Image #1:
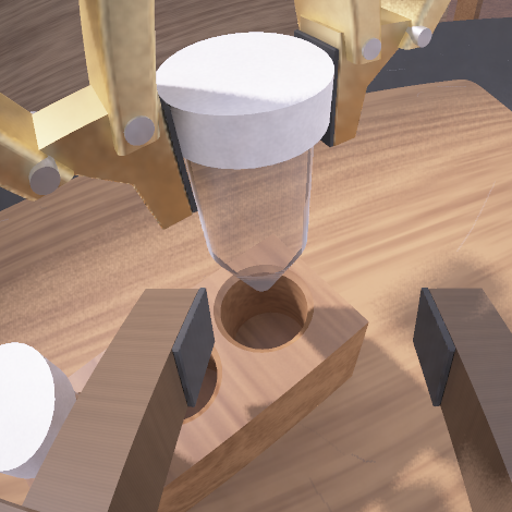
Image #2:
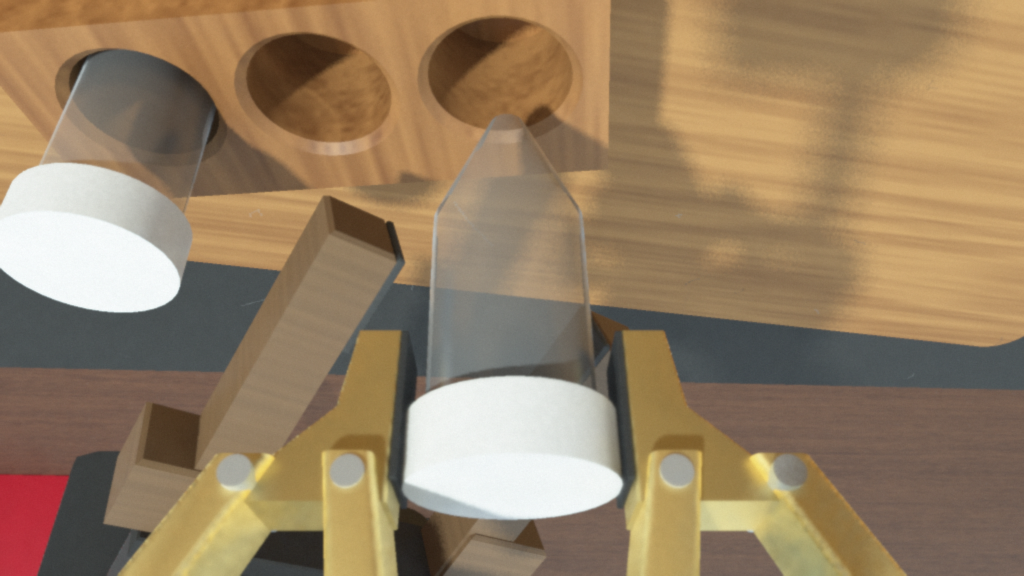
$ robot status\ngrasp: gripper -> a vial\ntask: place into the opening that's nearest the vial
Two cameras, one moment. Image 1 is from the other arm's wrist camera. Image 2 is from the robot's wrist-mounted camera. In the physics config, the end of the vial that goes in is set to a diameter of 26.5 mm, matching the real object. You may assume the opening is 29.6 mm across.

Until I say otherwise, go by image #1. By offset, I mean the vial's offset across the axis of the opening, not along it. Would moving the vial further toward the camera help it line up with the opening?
Yes
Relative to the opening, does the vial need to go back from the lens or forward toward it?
Forward toward the lens, 1.3 mm.
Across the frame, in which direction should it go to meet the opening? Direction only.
left
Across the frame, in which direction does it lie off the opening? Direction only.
right
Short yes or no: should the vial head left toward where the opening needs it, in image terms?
Yes
